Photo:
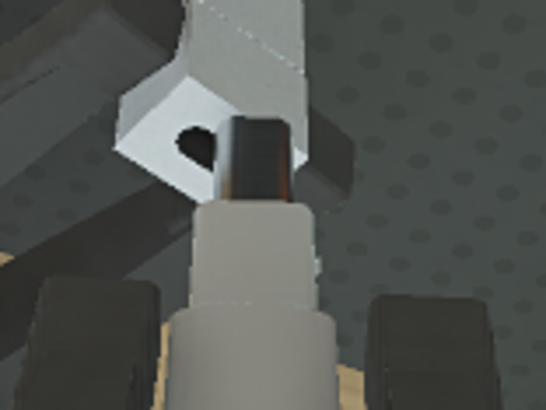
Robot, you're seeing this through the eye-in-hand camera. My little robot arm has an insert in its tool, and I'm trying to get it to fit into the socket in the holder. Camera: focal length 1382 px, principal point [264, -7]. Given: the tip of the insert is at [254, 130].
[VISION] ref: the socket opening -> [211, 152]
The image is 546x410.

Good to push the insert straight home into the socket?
No. Turn the insert 38° clockwise, as seen from its rear end. Shift the insert 4.1 mm to the left and 3.7 mm away from the viewer. Then slide it straight in.

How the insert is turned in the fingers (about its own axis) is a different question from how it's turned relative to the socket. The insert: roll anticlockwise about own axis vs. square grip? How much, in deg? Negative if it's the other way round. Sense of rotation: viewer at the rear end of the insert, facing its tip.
0
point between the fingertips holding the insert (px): [263, 326]
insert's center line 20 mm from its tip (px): [253, 276]
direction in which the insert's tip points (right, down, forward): [0.00, -0.53, 0.85]
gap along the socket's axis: 1.1 mm
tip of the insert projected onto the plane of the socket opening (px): [254, 124]
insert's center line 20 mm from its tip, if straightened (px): [253, 276]
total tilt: 0°
